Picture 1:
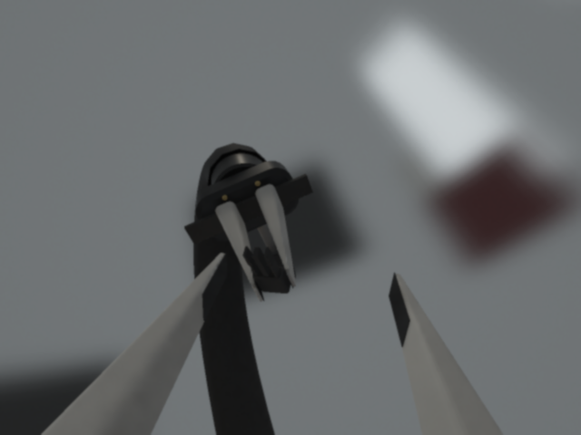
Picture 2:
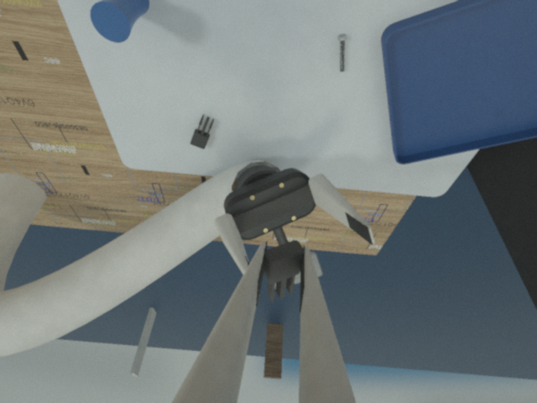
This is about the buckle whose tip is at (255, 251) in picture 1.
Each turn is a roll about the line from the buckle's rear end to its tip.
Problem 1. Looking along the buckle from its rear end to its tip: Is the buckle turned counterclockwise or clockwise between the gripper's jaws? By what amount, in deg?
31 degrees counterclockwise
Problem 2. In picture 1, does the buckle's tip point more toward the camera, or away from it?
toward
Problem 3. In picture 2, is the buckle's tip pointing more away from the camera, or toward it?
away
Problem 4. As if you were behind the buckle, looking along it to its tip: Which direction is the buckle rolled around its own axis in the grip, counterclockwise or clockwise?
counterclockwise
